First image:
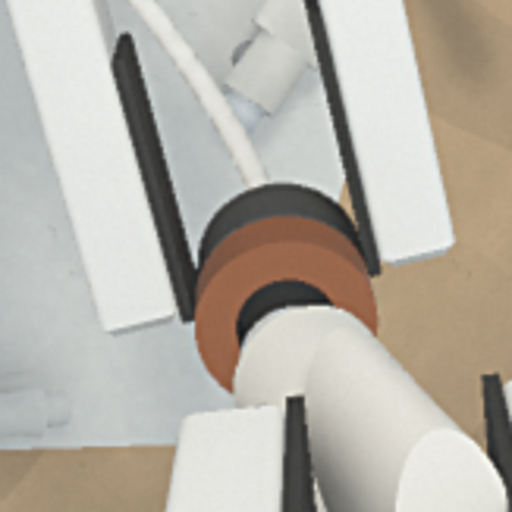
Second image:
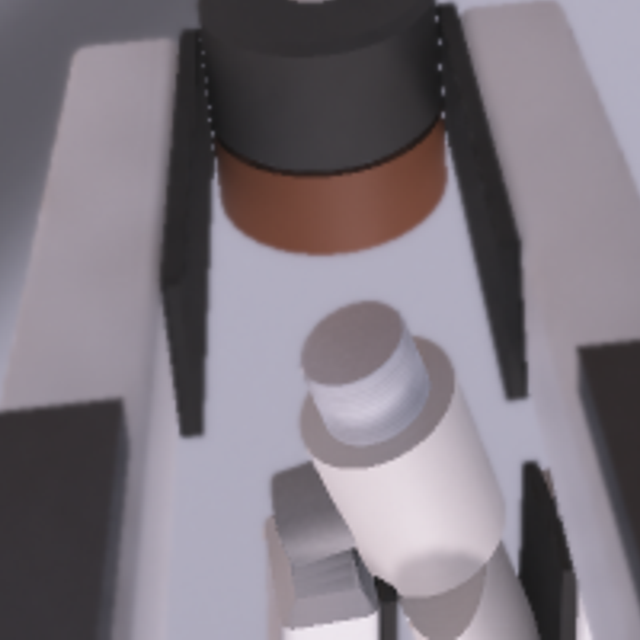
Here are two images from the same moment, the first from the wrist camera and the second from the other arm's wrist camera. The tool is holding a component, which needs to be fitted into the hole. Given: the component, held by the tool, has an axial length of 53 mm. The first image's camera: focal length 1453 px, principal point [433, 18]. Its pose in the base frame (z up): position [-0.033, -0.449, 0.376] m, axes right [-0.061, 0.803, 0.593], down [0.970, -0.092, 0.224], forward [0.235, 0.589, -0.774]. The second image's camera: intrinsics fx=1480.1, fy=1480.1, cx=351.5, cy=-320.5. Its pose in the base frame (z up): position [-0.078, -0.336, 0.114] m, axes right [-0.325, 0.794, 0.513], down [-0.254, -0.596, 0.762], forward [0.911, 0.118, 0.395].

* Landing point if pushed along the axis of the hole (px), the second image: [339, 207]
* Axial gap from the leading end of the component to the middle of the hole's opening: 17.5 mm
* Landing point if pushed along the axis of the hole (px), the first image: [281, 294]
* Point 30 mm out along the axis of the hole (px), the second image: [353, 400]
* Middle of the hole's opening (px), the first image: [287, 326]

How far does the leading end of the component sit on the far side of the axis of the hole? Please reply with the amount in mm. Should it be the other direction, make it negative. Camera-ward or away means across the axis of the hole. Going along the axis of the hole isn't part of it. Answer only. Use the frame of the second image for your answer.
-4.9

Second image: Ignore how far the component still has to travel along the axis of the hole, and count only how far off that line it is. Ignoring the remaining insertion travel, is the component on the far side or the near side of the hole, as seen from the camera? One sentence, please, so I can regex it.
It is on the near side.
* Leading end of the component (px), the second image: [351, 341]
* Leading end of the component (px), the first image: [287, 353]
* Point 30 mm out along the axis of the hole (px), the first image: [298, 439]

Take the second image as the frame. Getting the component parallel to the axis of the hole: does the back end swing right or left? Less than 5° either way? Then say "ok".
Left

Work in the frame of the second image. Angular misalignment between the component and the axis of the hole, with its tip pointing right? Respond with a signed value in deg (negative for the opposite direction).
-16
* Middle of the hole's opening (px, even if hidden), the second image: [333, 179]
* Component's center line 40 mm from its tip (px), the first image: [408, 502]
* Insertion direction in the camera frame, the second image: [-0.08, -0.95, -0.29]

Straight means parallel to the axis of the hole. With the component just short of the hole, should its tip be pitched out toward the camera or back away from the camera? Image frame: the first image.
Out toward the camera

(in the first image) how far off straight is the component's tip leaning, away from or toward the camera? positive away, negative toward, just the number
+3°

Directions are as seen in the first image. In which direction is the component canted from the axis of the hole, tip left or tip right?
Left

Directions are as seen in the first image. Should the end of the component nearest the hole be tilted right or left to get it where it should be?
right
